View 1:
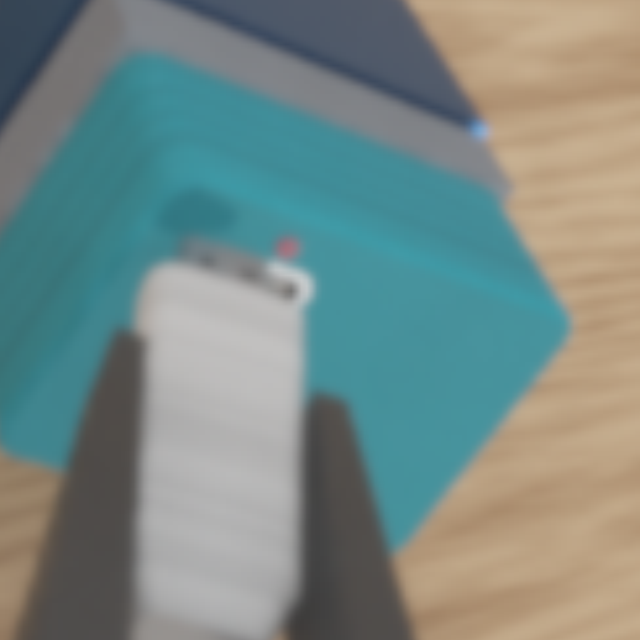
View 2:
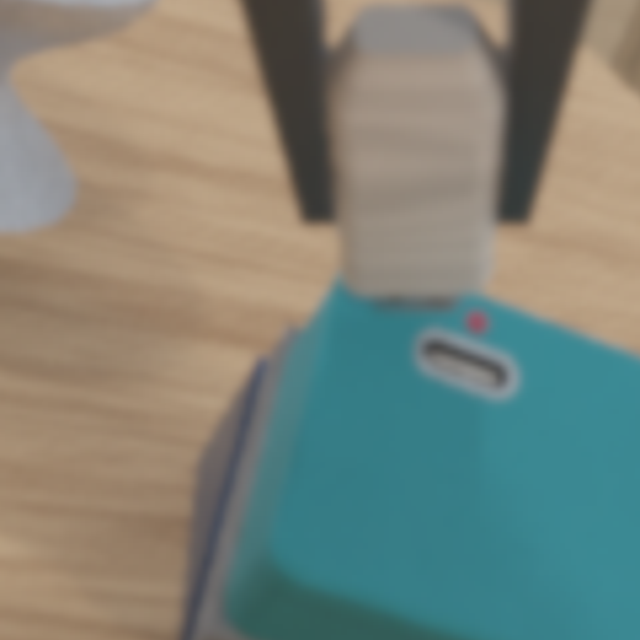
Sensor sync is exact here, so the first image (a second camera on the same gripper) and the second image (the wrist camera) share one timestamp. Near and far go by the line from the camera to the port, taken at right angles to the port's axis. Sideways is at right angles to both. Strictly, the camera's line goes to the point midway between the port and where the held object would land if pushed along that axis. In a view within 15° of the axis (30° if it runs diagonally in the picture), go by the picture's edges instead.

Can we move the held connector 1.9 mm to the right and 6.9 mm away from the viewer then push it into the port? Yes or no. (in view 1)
No. Tilt the held connector's back end 15.0° to the right and 11.0° away from the viewer, pivoting on its tip. Twist it 14.0° clockwise, as seen from its back end. Then make that move, and push it straight in.
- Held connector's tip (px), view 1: (224, 257)
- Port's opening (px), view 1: (259, 283)
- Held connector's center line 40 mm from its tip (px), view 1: (199, 608)
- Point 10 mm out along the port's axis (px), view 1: (292, 361)
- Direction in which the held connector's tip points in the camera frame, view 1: [0.03, -0.38, 0.93]
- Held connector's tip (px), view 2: (415, 300)
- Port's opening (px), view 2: (466, 364)
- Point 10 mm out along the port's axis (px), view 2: (504, 318)
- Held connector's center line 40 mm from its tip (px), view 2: (415, 55)
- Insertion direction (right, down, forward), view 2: [-0.32, 0.19, 0.93]
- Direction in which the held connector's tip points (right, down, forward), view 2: [0.00, 0.19, 0.98]
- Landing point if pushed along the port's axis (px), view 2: (406, 312)
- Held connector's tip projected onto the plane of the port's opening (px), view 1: (216, 237)

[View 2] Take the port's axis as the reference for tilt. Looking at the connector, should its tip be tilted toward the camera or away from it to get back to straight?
toward

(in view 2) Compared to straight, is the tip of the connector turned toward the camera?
No
